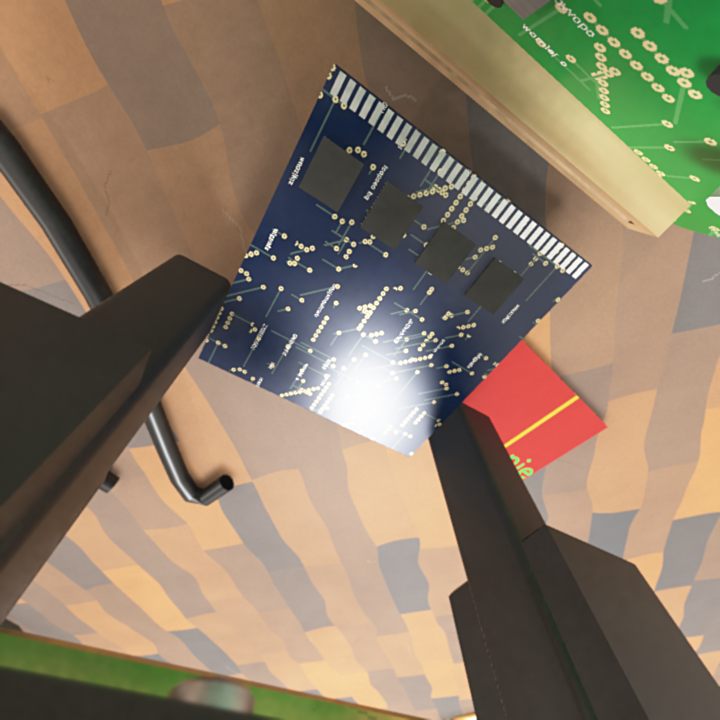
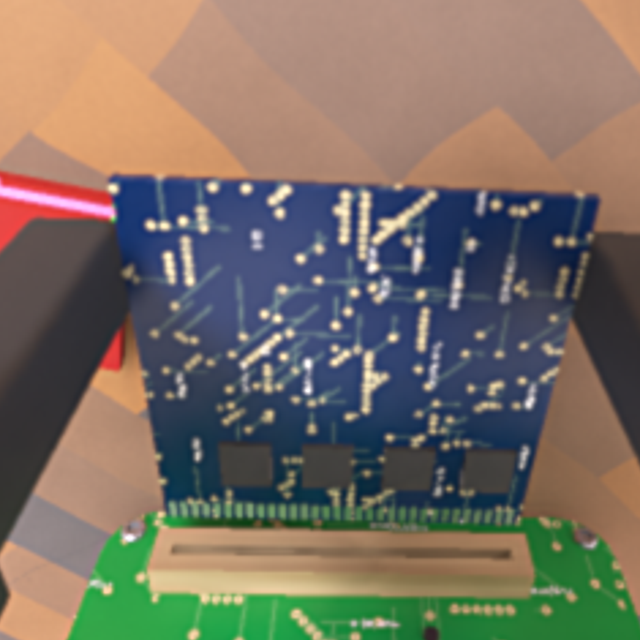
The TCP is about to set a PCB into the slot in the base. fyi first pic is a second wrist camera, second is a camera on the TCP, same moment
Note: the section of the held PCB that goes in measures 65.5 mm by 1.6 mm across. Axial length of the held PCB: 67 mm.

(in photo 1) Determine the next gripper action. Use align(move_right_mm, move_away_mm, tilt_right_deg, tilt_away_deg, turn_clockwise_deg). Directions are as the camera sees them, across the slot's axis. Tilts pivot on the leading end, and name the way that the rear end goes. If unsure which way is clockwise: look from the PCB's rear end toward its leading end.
align(0.0, -0.2, 1, 0, 0)
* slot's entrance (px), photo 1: (515, 125)
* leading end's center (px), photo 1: (479, 176)
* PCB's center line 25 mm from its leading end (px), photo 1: (403, 283)
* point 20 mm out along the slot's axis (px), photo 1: (446, 224)
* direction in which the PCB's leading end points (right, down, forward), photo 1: [0.52, -0.73, -0.44]
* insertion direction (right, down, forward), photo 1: [0.52, -0.73, -0.44]
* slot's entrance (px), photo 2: (343, 551)
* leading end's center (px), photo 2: (343, 517)
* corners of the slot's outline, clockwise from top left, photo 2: (176, 543), (508, 548), (510, 559), (173, 553)
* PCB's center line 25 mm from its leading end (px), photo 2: (347, 418)
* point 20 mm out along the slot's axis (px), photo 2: (344, 480)
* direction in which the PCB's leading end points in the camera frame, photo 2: [-0.05, 0.85, 0.52]
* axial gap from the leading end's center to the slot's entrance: 9.8 mm
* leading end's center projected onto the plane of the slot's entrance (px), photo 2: (342, 550)
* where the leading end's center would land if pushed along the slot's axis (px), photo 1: (514, 125)
